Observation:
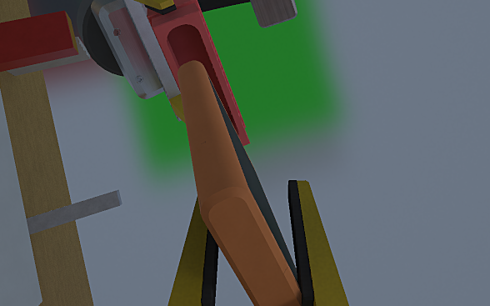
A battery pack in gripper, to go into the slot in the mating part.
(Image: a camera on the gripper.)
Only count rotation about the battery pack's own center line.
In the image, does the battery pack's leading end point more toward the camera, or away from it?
away
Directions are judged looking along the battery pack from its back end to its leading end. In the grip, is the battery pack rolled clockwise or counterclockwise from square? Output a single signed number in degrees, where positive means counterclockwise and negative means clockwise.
21
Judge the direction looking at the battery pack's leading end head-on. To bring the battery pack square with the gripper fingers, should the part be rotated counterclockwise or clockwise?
counterclockwise
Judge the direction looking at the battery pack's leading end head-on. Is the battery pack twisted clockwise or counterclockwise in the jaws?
clockwise
